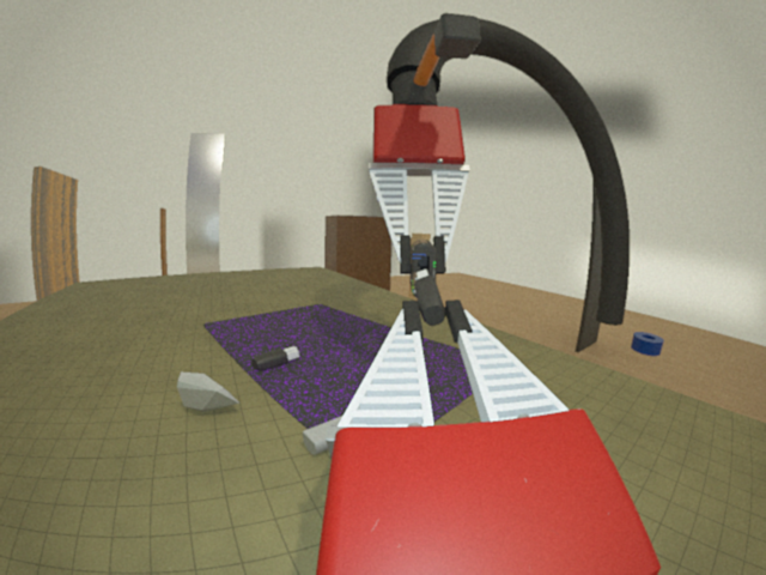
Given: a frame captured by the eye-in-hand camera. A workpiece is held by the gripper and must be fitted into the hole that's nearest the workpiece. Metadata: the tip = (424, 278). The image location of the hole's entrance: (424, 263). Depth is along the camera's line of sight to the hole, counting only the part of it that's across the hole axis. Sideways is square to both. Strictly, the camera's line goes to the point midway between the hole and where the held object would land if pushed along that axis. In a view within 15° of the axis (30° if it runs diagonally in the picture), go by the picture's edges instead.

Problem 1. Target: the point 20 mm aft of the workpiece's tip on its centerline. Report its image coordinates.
(427, 291)
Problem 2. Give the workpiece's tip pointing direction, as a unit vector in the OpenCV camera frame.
[0.01, -0.44, 0.90]
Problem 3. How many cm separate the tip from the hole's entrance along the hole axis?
Hard to tell from this far: about 1.30 to 3.80 cm. A closer look would settle it.
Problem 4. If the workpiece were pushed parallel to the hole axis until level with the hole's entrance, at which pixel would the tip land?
(419, 266)
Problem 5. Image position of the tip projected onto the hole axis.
(430, 274)
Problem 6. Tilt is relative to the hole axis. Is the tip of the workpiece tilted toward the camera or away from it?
toward
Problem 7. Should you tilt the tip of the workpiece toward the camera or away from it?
away
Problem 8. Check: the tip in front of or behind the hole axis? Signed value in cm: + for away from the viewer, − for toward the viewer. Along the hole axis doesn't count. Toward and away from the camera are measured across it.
+0.07
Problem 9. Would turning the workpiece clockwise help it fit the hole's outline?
Yes.
